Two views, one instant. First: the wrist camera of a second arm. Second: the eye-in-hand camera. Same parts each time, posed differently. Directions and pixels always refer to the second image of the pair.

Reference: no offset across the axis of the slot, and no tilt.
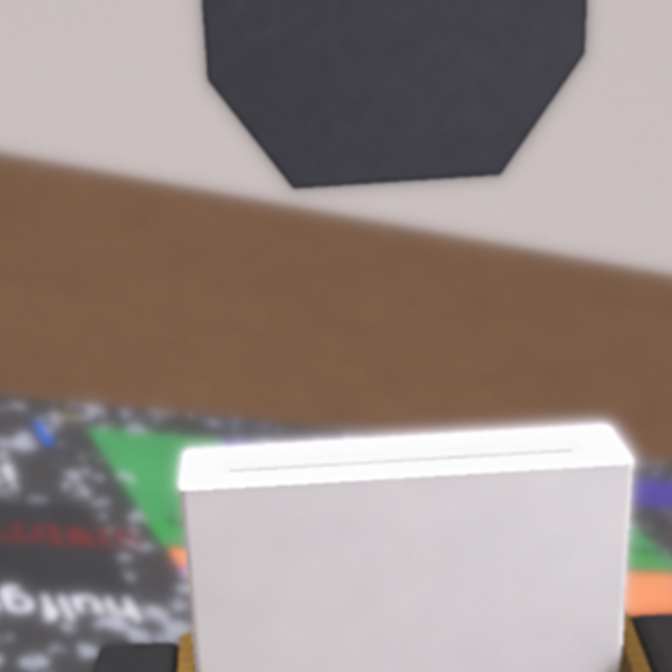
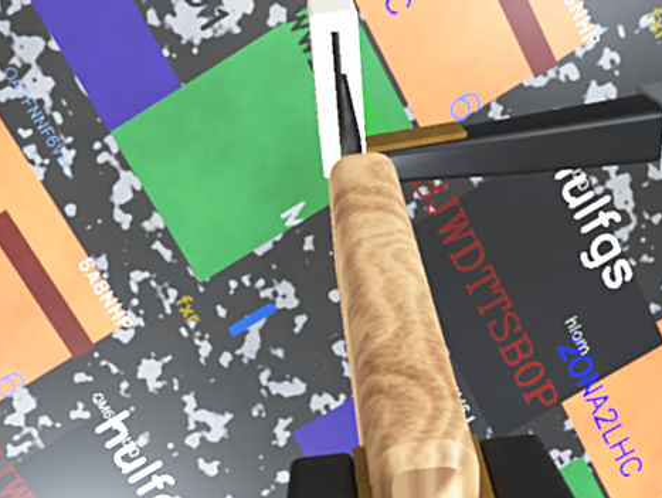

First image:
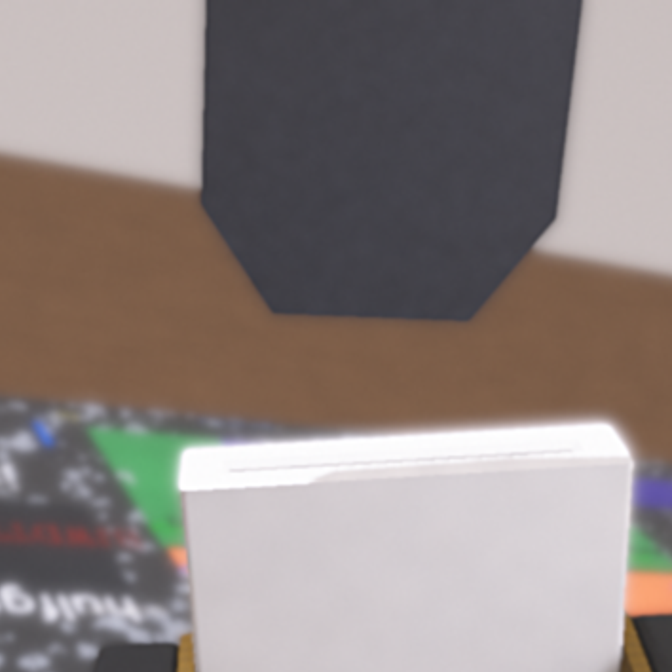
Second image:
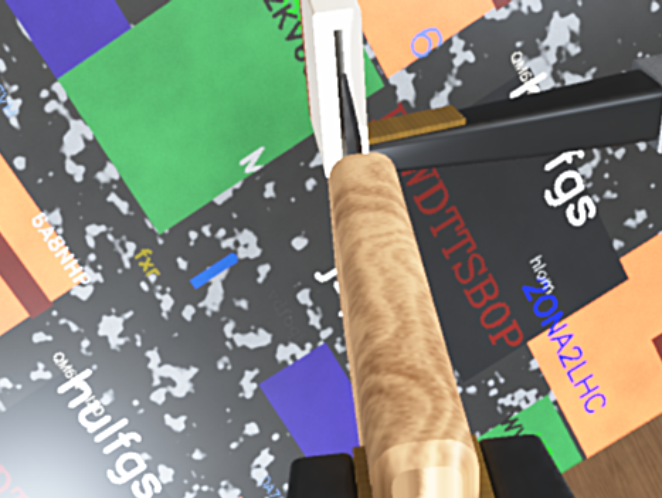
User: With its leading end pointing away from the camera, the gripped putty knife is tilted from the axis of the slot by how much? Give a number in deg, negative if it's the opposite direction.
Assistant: 6.6

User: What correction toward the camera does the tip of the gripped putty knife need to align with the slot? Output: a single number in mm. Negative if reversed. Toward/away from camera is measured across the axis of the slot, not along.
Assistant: 1.8
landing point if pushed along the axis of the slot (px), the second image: (339, 107)
